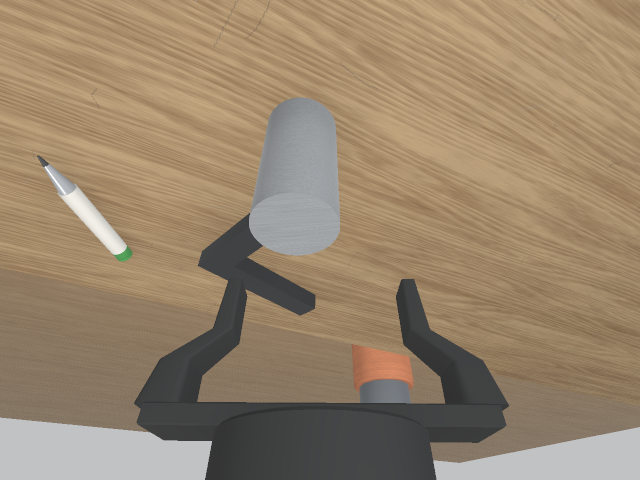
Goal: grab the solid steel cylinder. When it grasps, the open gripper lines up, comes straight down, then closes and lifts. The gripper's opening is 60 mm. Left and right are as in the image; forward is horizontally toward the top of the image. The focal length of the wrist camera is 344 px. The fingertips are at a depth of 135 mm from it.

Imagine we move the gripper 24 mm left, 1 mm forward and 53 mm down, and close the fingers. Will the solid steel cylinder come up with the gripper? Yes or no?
No

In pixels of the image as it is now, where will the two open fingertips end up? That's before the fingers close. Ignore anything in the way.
(211, 194) and (333, 194)
